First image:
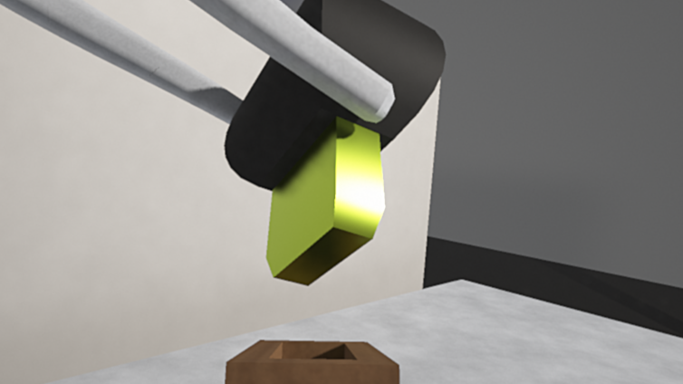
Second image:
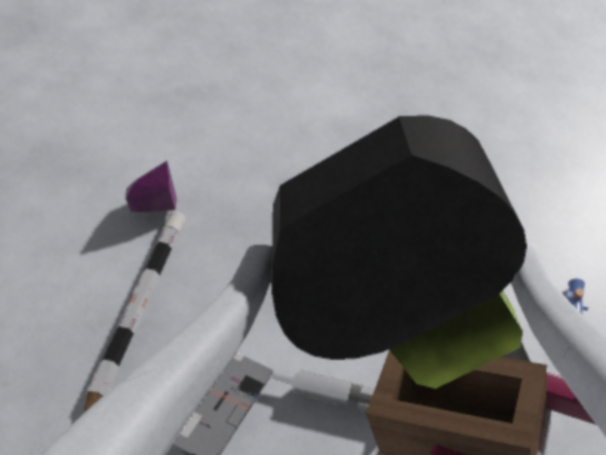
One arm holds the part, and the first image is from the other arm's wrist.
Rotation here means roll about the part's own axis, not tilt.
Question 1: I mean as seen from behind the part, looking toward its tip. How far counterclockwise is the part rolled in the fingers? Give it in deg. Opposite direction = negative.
+9
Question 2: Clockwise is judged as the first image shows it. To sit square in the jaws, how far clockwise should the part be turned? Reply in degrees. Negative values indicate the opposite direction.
-9
